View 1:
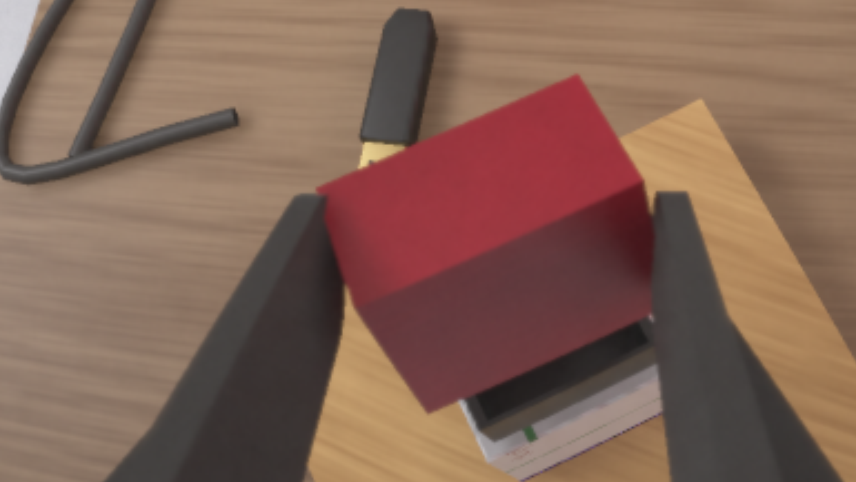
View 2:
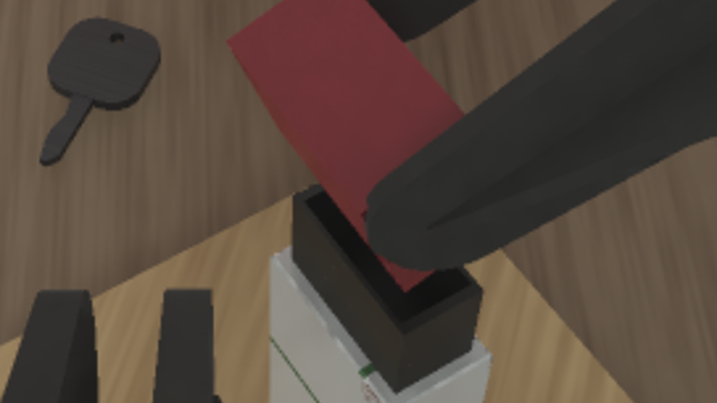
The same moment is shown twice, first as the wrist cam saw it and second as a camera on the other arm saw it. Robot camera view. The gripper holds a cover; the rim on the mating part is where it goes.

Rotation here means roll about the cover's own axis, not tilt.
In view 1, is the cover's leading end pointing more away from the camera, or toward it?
Away
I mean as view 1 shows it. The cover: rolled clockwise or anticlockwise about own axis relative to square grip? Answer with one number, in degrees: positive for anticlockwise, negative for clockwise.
+22.1
